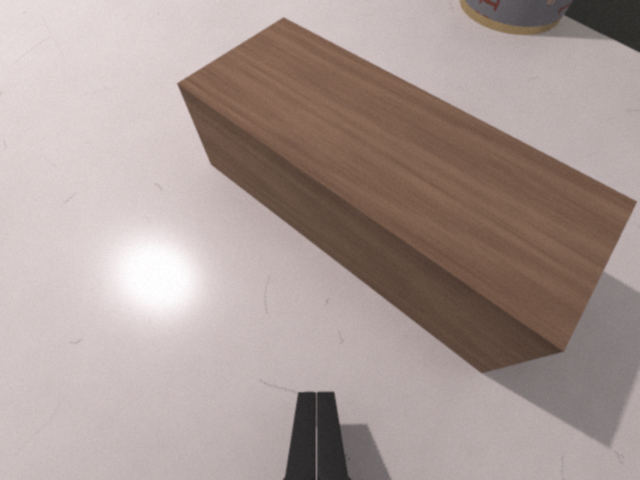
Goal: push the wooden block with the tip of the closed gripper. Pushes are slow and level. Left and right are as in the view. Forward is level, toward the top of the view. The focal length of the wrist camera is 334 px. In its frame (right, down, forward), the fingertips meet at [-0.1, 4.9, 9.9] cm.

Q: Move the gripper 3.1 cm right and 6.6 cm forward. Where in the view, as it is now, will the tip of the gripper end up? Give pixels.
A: [396, 215]

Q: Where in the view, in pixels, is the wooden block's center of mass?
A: [373, 178]

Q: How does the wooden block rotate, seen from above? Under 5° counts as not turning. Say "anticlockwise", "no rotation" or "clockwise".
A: anticlockwise

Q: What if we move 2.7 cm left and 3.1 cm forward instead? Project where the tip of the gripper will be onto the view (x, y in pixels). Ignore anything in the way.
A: [236, 301]
